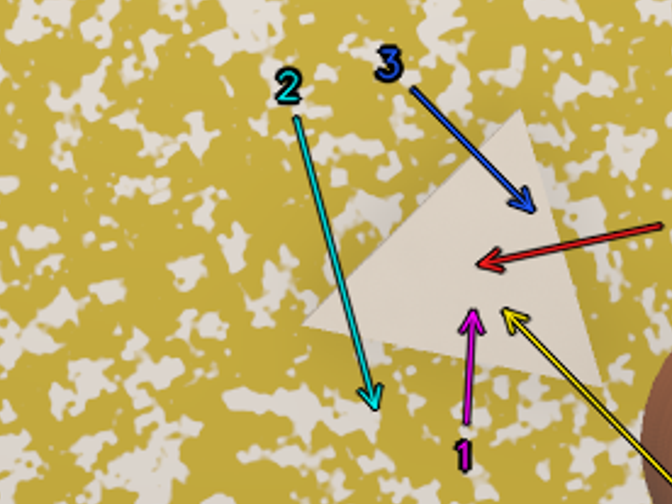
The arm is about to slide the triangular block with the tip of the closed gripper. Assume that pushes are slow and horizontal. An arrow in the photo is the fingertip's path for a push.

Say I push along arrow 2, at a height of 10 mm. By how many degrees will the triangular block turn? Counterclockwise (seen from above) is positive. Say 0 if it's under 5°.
35
